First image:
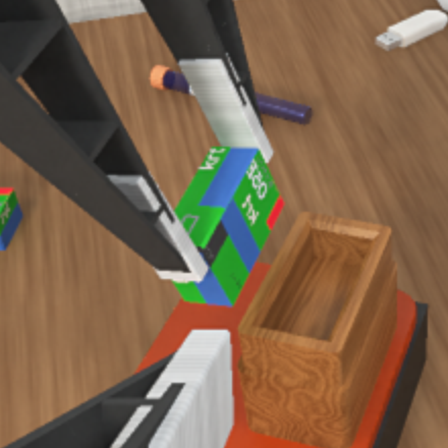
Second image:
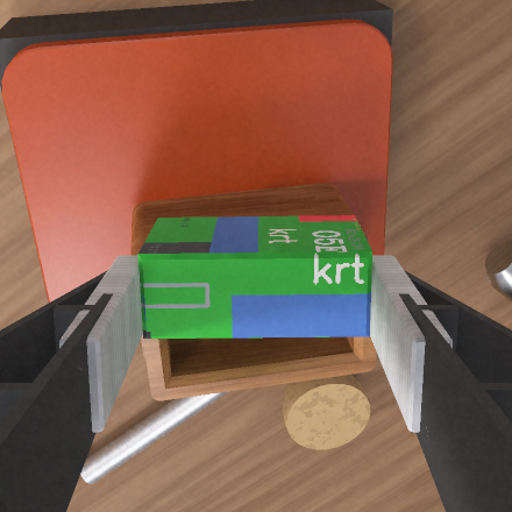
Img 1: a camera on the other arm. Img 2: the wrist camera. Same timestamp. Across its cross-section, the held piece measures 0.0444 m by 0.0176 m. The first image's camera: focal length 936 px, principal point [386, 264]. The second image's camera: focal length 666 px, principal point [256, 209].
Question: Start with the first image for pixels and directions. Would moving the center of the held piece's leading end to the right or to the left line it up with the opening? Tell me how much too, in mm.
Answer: Right, 25.5 mm
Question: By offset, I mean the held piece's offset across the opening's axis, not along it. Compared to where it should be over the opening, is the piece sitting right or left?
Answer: left
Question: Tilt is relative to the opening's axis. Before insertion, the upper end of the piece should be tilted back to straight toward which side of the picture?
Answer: Right
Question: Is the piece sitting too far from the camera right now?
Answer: Yes
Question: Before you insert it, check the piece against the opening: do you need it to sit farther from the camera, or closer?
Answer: Closer
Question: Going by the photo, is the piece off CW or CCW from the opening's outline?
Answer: It's off 3° CW.
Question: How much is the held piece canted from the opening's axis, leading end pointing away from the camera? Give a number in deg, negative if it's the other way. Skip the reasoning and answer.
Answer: 3
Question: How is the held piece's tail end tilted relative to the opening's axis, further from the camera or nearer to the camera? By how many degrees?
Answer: Nearer, 3°
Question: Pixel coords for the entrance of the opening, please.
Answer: [318, 276]
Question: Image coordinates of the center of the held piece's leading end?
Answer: [237, 252]
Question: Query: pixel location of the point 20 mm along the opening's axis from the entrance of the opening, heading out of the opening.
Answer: [315, 230]
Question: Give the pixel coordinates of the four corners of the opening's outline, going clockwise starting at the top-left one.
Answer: [311, 223], [372, 234], [327, 336], [259, 322]
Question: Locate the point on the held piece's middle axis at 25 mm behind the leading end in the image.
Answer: [208, 199]
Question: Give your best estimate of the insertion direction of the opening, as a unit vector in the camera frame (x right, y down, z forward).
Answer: [0.01, 0.73, 0.68]
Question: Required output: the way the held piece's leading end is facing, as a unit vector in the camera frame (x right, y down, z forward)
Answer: [0.24, 0.65, 0.72]
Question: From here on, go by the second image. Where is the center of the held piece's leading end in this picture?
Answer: [256, 252]
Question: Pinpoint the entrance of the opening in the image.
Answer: [263, 335]
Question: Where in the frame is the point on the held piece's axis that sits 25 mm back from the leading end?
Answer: [255, 293]
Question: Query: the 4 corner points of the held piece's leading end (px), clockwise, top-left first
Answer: [163, 220], [349, 218], [348, 283], [166, 285]
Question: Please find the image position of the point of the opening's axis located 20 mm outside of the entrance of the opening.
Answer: [277, 387]
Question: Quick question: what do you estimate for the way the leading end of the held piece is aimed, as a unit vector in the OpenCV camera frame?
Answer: [0.01, -0.26, 0.97]
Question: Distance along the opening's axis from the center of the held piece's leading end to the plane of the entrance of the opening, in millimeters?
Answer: 5.0 mm
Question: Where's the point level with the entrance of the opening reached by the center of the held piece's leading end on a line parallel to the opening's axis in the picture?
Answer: [253, 241]
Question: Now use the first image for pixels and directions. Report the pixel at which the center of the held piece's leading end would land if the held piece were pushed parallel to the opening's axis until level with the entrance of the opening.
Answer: [239, 263]
